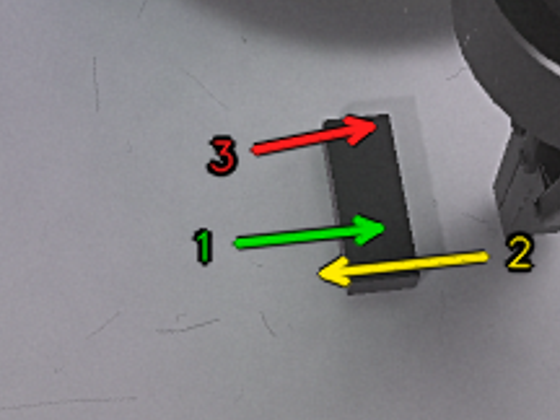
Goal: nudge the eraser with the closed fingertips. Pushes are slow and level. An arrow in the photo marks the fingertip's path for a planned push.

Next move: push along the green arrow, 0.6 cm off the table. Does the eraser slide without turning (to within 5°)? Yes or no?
No
